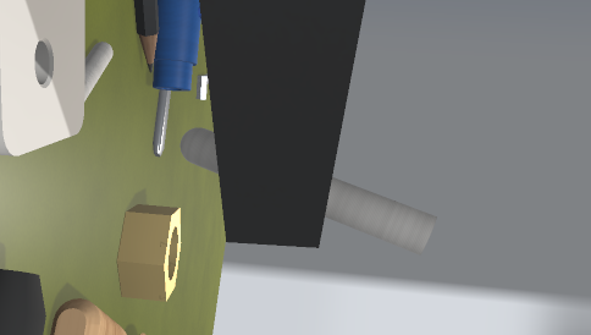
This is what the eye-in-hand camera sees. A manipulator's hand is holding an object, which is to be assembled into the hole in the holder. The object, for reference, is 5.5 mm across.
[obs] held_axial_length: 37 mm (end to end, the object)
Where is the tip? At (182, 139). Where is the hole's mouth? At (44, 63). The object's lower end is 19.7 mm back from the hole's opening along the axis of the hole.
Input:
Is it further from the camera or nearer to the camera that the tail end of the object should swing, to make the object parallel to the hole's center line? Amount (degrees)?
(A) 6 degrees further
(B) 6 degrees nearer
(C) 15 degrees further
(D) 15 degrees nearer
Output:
C
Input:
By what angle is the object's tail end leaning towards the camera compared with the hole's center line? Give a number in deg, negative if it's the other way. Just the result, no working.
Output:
15
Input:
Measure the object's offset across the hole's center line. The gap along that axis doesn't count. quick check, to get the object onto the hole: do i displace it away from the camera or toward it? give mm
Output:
toward the camera, 5.6 mm
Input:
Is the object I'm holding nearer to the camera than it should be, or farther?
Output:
It's farther than it should be.
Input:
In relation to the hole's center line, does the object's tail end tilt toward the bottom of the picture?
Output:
yes
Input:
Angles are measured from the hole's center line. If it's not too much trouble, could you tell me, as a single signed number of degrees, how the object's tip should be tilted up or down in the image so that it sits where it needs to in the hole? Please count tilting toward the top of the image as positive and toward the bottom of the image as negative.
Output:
-15°
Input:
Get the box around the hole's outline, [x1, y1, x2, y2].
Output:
[35, 41, 52, 84]
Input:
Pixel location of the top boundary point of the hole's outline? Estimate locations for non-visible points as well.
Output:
(44, 41)
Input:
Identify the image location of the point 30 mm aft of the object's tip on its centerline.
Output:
(374, 215)
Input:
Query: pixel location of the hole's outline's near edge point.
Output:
(35, 61)
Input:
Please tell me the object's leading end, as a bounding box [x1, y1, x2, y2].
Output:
[178, 132, 187, 147]
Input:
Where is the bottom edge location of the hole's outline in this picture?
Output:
(44, 84)
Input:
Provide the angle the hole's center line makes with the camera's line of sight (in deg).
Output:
68 degrees
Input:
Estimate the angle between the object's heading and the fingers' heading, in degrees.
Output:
103 degrees
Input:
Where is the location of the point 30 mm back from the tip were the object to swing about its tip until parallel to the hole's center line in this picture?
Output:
(386, 155)
